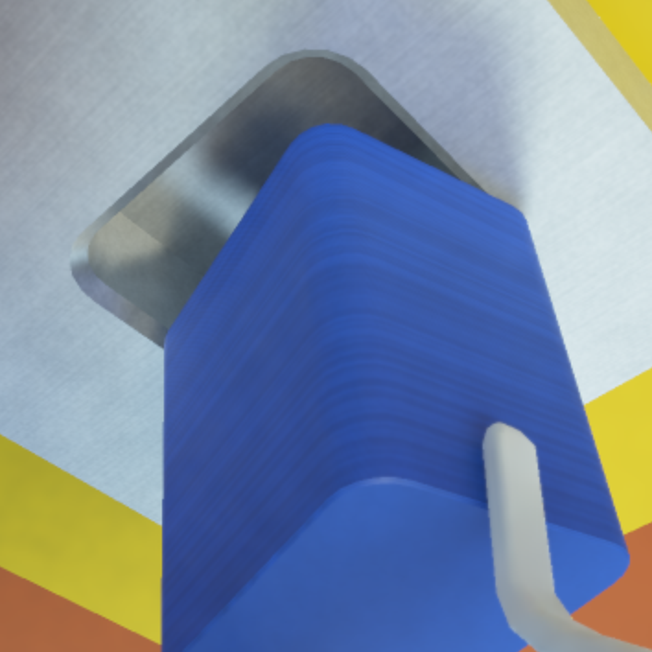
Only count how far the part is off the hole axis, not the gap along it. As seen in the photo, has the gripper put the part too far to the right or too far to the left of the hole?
It has put it too far to the right.
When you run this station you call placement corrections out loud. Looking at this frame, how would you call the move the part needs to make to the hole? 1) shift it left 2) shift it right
1
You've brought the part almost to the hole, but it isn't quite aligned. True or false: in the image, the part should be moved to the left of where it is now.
True
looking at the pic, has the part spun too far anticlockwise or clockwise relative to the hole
anticlockwise
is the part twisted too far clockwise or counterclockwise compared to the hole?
counterclockwise
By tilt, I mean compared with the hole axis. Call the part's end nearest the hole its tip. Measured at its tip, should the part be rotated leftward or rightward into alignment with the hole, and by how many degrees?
Rightward, 6°
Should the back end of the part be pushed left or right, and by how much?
Left, 6°
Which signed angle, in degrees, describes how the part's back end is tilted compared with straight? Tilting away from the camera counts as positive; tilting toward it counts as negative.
+2°
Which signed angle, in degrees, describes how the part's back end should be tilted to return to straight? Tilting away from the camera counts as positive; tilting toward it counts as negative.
-2°
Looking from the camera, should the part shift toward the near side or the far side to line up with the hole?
Near side
